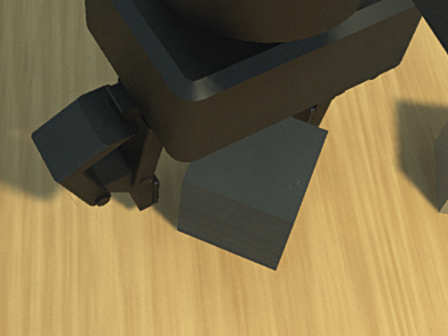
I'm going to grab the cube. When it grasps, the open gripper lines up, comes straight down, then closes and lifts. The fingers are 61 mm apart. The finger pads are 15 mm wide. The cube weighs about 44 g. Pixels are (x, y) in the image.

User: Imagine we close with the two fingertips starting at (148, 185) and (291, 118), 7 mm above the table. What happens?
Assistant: It slips out as the fingers close.
